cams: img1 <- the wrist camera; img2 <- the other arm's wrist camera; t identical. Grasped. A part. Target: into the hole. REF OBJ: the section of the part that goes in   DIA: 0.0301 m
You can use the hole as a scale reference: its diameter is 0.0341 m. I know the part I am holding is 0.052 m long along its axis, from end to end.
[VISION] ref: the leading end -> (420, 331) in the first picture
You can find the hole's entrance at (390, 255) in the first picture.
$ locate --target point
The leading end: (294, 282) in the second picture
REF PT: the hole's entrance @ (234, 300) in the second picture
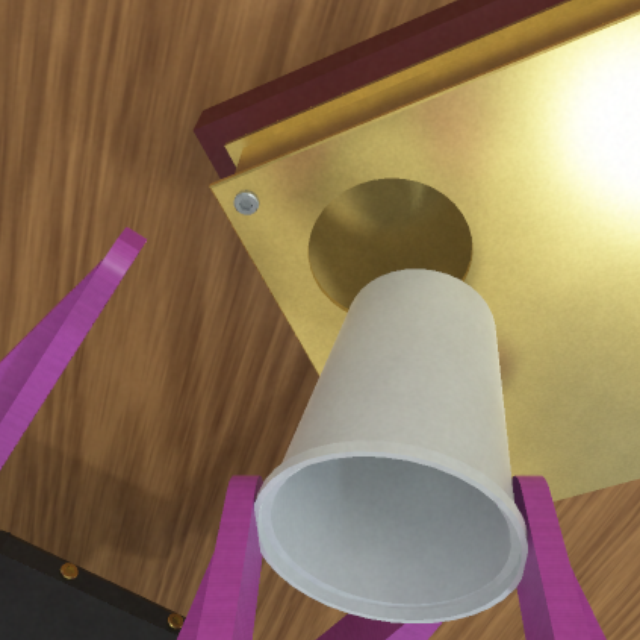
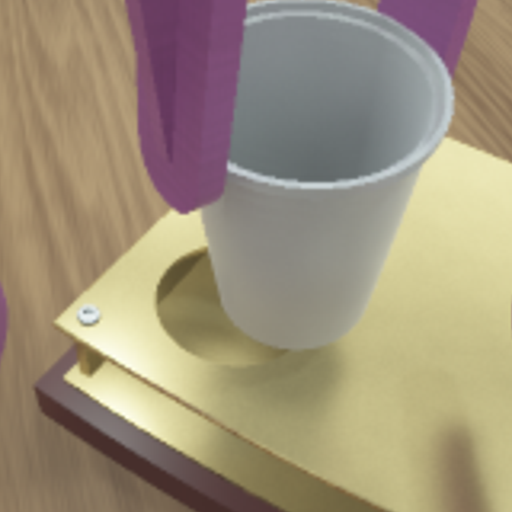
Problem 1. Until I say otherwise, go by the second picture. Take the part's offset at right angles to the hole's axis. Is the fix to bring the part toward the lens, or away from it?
Away from the lens, 3.5 mm.
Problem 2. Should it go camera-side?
No.
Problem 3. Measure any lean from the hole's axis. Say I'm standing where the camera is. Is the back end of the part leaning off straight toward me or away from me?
Toward
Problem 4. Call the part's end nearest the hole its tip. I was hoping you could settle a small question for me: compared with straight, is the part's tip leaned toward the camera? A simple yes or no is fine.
No
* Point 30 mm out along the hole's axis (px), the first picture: (395, 341)
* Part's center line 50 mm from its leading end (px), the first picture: (388, 535)
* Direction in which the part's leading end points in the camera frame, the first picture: [0.15, -0.63, 0.76]
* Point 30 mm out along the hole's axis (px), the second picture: (245, 195)
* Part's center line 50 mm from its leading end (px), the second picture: (308, 89)
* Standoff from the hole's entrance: 12.2 mm
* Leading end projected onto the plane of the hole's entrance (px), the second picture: (287, 320)
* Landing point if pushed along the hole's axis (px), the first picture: (417, 298)
